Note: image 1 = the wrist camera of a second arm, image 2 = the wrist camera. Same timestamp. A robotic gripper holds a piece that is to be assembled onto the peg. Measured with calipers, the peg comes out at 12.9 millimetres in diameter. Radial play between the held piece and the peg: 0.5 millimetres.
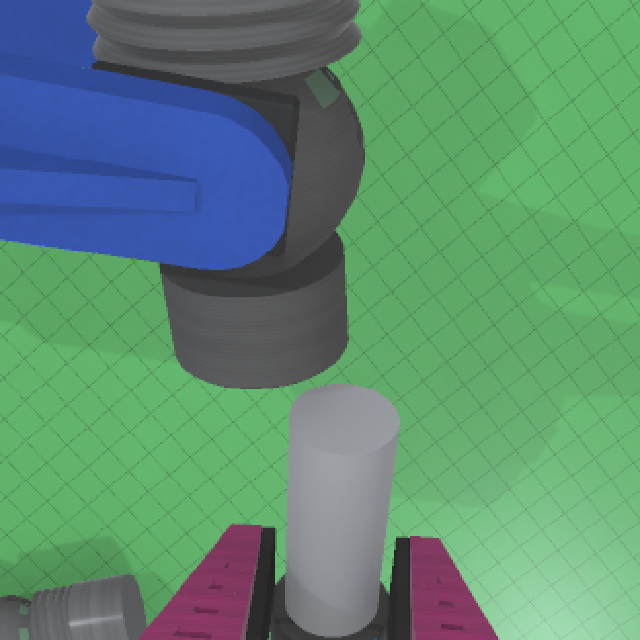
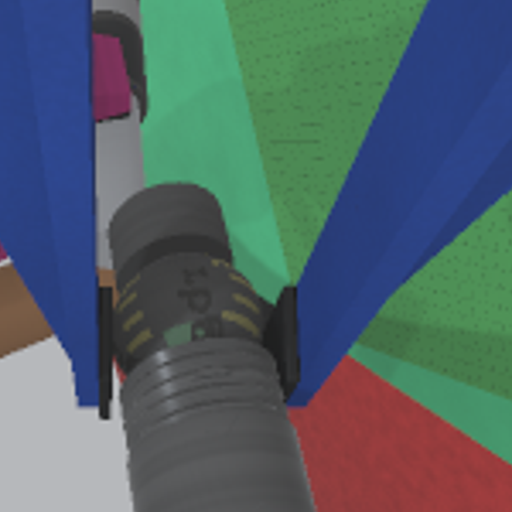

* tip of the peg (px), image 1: (344, 418)
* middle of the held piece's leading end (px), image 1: (262, 342)
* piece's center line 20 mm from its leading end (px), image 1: (243, 175)
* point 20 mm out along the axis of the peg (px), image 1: (355, 265)
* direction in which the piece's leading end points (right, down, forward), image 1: [0.02, 0.74, 0.67]
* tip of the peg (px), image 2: (116, 249)
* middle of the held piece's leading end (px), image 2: (164, 226)
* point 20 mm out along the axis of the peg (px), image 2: (123, 342)
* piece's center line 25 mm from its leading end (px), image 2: (188, 343)
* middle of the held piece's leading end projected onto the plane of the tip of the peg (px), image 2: (163, 210)
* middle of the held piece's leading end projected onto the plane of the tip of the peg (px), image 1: (262, 366)
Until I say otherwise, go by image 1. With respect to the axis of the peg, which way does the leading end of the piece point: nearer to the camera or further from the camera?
nearer
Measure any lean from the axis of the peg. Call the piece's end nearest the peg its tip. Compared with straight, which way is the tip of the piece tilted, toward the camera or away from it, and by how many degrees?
Toward the camera, 5°
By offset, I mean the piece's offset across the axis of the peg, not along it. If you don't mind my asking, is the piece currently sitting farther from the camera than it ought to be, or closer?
farther
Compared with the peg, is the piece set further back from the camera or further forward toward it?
Further back
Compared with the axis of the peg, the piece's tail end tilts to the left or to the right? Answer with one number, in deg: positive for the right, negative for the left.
-6
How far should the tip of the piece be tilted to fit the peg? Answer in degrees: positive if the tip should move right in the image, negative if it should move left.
-6°
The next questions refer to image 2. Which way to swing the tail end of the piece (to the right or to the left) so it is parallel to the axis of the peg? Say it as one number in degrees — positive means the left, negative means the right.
5
